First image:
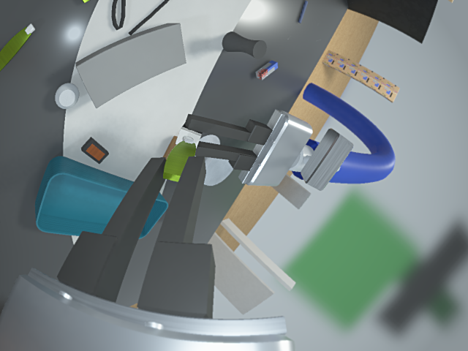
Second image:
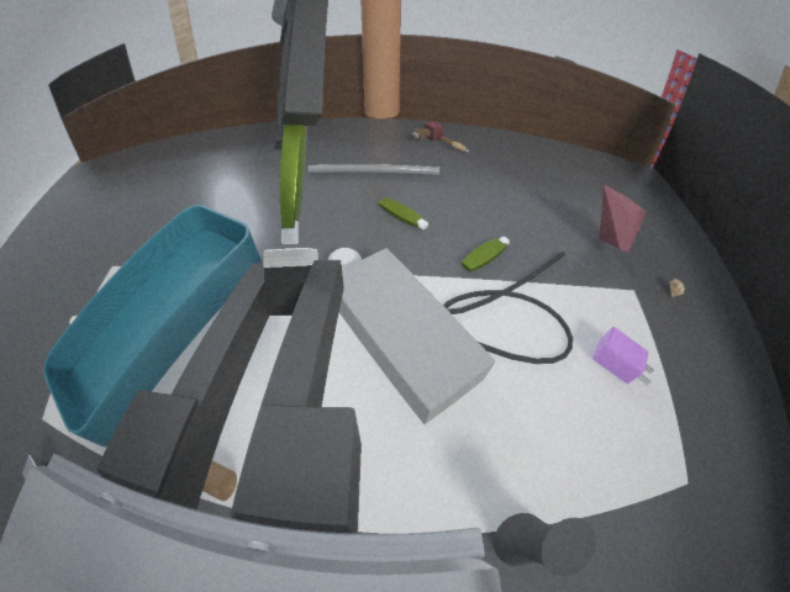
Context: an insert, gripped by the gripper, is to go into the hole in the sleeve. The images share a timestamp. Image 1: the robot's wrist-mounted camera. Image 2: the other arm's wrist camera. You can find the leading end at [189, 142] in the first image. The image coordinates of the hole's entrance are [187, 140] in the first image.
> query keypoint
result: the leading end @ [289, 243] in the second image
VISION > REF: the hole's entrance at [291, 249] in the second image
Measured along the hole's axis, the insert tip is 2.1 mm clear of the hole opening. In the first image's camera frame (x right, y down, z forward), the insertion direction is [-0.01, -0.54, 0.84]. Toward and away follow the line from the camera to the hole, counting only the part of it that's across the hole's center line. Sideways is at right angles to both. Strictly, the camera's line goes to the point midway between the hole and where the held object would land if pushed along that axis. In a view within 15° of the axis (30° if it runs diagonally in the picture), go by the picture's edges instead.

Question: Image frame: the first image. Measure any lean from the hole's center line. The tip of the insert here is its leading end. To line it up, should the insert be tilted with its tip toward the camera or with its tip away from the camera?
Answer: Tilt it 2° with its tip toward the camera.

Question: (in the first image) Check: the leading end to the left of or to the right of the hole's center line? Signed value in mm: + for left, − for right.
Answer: -2.4

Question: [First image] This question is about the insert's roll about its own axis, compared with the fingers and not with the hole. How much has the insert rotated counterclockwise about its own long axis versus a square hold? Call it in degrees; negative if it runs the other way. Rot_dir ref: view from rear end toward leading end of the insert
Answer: -16
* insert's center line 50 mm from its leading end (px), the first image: [176, 168]
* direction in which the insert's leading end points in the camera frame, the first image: [-0.03, -0.50, 0.86]
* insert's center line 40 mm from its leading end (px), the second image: [295, 143]
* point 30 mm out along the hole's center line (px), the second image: [291, 173]
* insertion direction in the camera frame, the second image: [0.02, 0.99, 0.12]
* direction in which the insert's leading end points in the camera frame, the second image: [-0.02, 0.99, 0.11]
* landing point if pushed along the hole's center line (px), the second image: [289, 249]
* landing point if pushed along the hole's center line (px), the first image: [190, 141]
